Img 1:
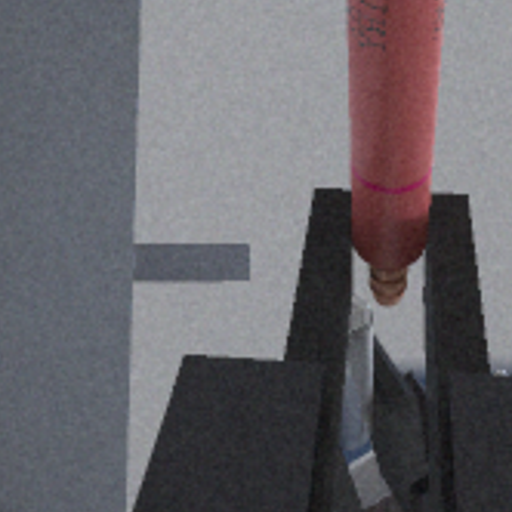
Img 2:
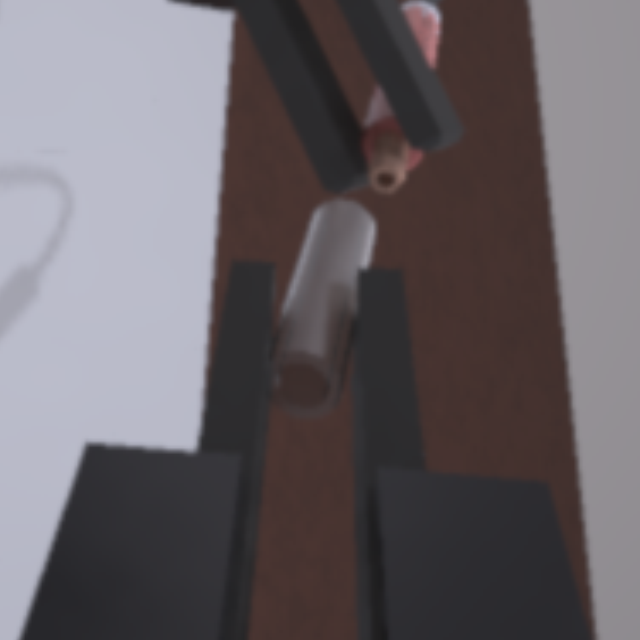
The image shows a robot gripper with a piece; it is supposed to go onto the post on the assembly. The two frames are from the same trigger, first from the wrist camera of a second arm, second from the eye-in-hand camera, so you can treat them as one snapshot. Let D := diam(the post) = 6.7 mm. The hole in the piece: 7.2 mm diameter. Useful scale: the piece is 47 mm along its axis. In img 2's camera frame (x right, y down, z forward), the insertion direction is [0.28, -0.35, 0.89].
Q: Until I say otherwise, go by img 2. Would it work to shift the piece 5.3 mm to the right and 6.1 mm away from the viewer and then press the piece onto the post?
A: Not yet. That move goes the wrong way. Move the piece 5.3 mm to the right and 6.1 mm toward the viewer. Then push it straight on.
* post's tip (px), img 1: (387, 293)
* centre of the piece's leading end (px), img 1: (343, 316)
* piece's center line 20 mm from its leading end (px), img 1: (345, 367)
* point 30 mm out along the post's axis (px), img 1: (385, 374)
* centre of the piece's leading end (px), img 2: (343, 226)
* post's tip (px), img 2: (385, 179)
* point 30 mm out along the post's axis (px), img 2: (369, 258)
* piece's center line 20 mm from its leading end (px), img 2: (328, 283)
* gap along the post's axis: 10.1 mm
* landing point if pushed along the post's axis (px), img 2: (349, 201)
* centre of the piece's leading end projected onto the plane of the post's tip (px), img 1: (342, 286)
